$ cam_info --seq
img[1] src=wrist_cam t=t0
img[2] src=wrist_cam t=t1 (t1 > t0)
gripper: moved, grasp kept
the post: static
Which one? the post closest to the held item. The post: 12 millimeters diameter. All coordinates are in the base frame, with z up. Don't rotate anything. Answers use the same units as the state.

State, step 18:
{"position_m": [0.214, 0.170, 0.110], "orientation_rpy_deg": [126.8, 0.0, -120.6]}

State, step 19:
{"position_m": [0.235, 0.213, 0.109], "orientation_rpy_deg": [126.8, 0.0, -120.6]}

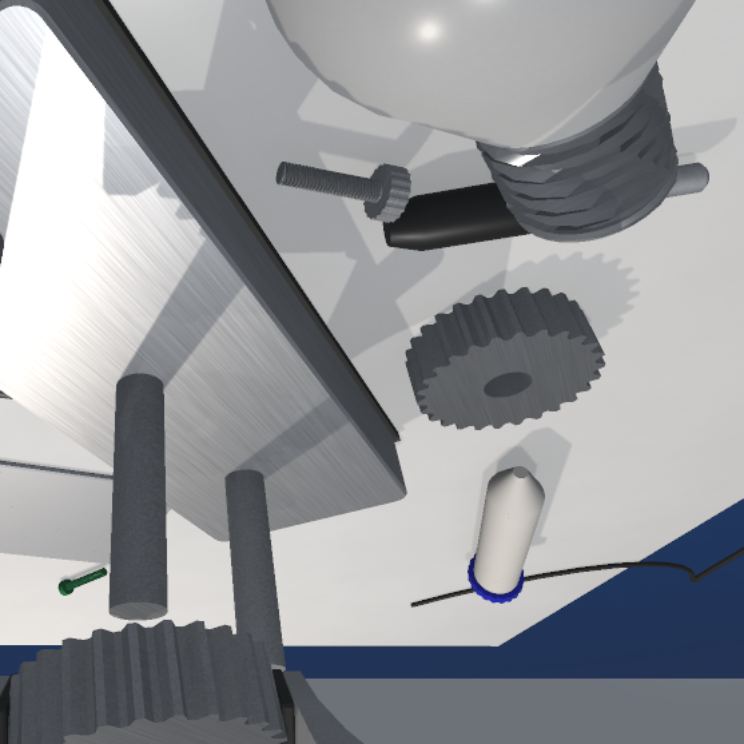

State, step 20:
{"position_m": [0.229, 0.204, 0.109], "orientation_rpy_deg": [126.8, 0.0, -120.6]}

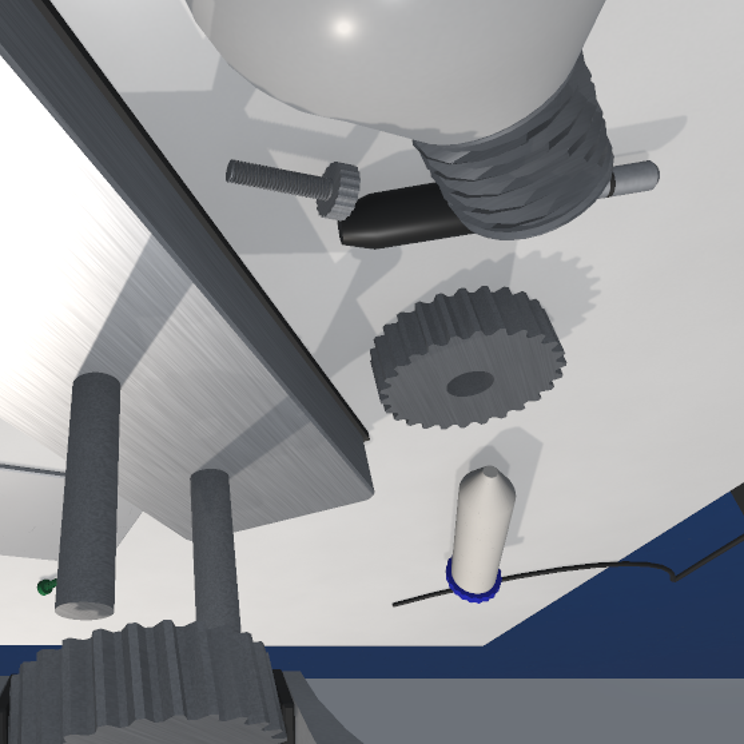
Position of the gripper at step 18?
[0.214, 0.170, 0.110]
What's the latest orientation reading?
[126.8, 0.0, -120.6]
